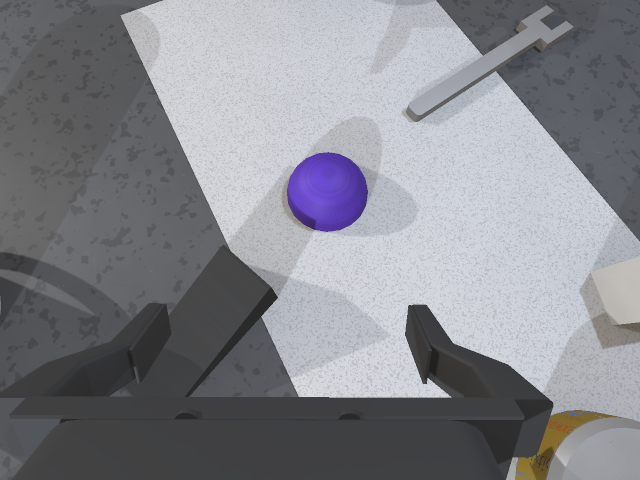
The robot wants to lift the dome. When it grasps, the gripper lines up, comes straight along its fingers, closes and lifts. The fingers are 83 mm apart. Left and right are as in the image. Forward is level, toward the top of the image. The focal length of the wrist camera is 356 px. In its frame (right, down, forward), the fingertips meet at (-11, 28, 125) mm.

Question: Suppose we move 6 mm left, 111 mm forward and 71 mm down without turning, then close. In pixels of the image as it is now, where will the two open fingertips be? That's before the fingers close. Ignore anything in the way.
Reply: (227, 152) and (357, 153)

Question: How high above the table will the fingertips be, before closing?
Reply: 30 mm

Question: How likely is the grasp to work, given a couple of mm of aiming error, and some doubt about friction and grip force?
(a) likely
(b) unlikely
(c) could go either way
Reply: b
